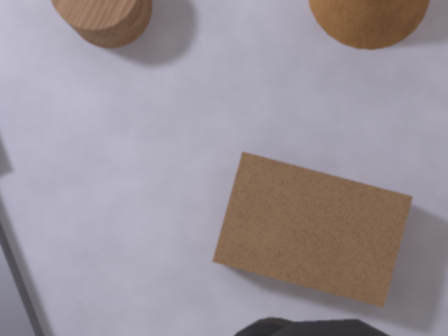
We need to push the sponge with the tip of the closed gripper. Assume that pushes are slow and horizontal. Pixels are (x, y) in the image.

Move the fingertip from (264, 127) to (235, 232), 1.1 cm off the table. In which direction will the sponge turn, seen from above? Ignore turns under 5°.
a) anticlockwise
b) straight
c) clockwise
a
